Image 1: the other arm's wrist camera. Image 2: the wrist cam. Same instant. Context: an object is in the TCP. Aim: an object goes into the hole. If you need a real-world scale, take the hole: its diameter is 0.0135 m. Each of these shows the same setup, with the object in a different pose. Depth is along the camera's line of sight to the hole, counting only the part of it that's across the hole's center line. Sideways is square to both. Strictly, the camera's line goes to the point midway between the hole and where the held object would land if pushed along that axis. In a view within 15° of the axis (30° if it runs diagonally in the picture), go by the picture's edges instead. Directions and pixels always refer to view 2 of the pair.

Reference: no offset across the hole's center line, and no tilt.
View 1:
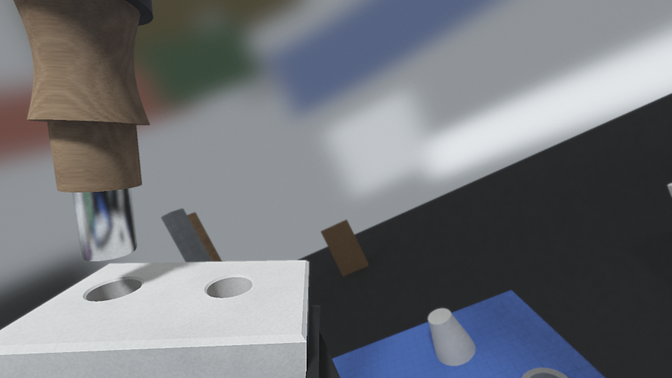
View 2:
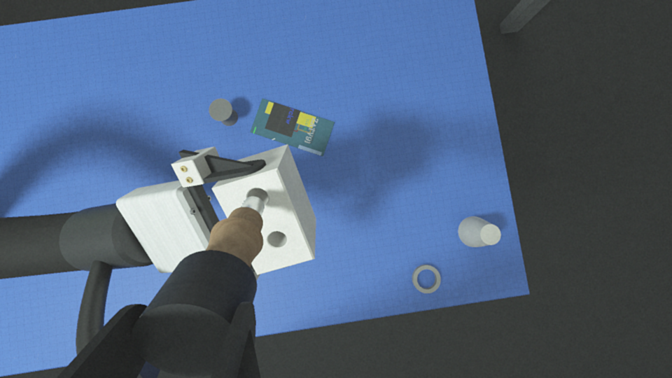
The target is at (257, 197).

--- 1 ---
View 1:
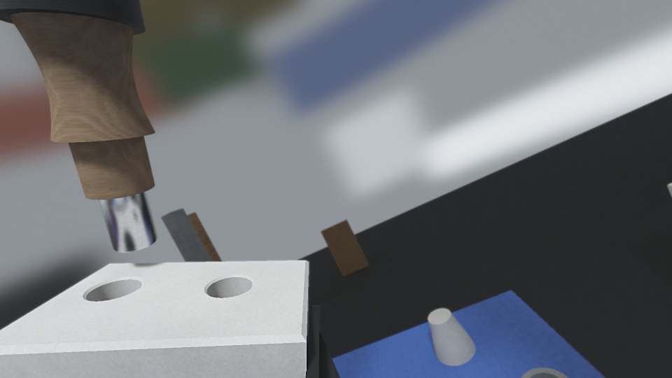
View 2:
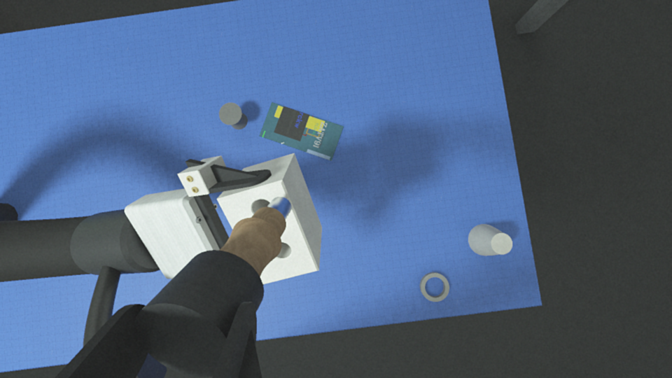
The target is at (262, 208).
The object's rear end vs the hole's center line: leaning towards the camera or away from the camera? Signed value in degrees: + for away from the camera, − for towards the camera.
4

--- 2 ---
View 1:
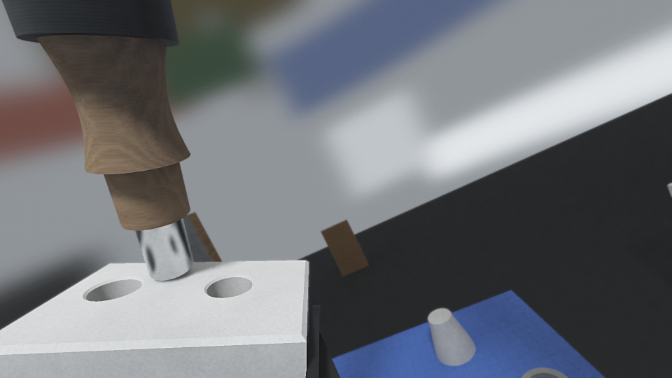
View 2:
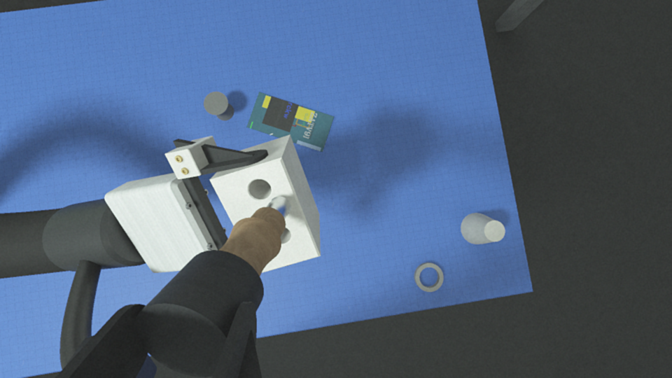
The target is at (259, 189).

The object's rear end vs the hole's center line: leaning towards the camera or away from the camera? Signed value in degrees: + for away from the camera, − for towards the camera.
5

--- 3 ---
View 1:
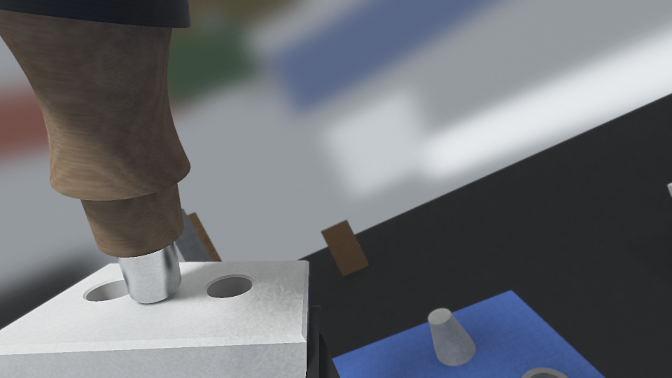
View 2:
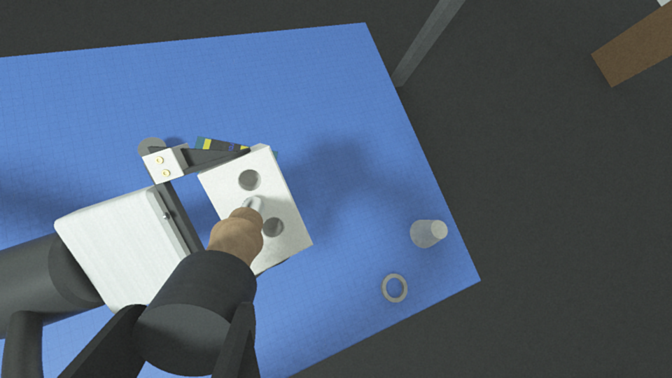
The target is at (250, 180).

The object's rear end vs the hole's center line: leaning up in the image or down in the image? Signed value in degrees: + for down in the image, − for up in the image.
13
